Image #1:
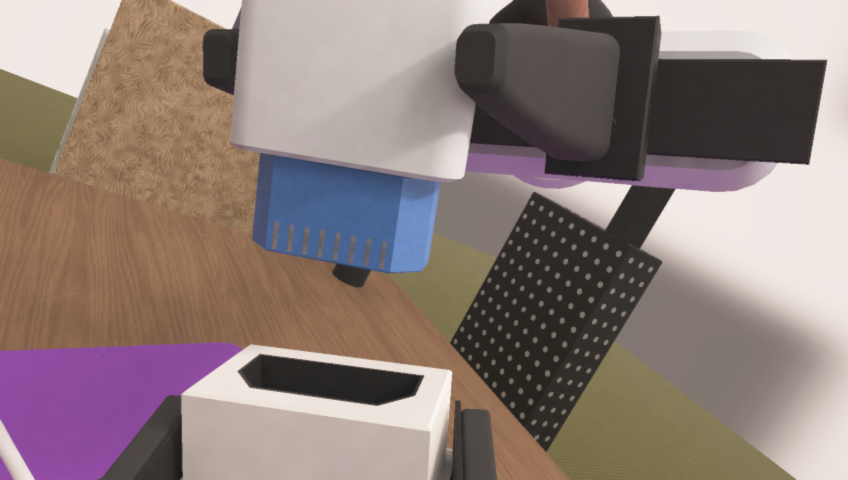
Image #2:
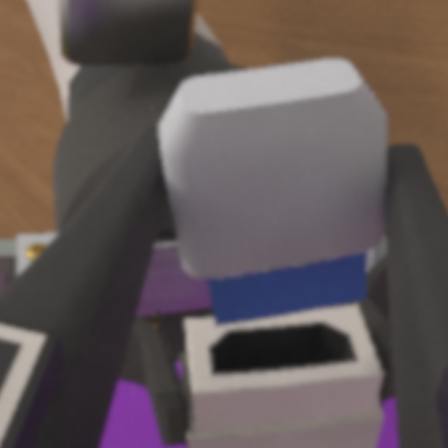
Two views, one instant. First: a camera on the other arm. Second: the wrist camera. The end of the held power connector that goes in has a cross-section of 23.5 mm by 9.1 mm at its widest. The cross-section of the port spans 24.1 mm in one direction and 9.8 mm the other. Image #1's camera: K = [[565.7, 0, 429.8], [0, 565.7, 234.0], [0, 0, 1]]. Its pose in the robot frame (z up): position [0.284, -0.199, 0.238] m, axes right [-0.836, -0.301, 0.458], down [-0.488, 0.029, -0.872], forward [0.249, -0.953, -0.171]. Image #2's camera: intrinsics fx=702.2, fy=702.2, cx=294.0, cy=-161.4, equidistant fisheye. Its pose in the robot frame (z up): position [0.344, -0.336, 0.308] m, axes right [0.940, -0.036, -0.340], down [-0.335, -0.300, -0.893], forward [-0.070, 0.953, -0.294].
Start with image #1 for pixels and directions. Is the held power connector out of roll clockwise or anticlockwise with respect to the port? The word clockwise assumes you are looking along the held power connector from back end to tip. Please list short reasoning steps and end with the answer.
Across its tip, its midline runs from (254, 239) to (423, 270)
Matched to the port, that would run from (256, 239) to (422, 271)
So it's rolled about 2° anticlockwise
So: anticlockwise
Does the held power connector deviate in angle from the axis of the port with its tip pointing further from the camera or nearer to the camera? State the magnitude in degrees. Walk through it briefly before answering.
Tip at (337, 255)
30 mm back along its center line: (366, 22)
If it were straight, that would be at (344, 20)
The difference has a component of 1.6 px nearer to the camera
At about 1.52 px/mm, that's 1.6 / 1.52 = 1.1 mm
Its back end leans asin(1.1 / 30) = 2° that way, so its tip points further from the camera
So: further, 2 degrees
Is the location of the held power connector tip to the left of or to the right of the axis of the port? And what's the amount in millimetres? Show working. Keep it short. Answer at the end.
Tip at (337, 255), port at (327, 379)
Gap along the axis ≈ 17.0 mm
Pushed straight in, it lands at (333, 373)
Its miss has a component of 6.5 px to the right
Scale that way ≈ 7.38 px/mm
Offset = 6.5 / 7.38 = 0.9 mm
So: right, 0.9 mm
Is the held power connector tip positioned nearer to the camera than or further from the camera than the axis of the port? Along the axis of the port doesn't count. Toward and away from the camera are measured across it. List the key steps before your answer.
Image #1: tip at (337, 255), port at (327, 379)
Image #2: tip at (285, 295), port at (281, 347)
Let g be the gap along the axis, d the offset away from image #1's camera, and s the offset to the right in image #1
s ≈ 0.9 mm
In image #1 it looks 16.2 mm out along the axis: 0.91 g + 0.41 d = 16.2
In image #2 it looks 8.8 mm out along the axis: 0.61 g - 0.67 d - 0.41 s = 8.8
Solving: g = 17.0 mm, d = 1.8 mm
So: further
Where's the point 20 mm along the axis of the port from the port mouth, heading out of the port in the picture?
(331, 234)
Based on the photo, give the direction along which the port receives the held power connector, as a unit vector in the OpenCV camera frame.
[-0.06, 0.98, 0.17]
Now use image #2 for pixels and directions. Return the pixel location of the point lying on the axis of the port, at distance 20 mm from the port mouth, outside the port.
(286, 274)
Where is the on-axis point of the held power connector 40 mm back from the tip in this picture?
(270, 90)
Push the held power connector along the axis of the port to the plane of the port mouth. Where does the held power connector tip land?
(281, 356)
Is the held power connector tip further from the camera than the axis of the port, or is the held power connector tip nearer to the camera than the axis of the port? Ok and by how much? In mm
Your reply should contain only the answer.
nearer, 2.0 mm
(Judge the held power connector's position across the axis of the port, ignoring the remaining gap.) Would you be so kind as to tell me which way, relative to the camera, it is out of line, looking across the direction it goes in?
Toward the camera
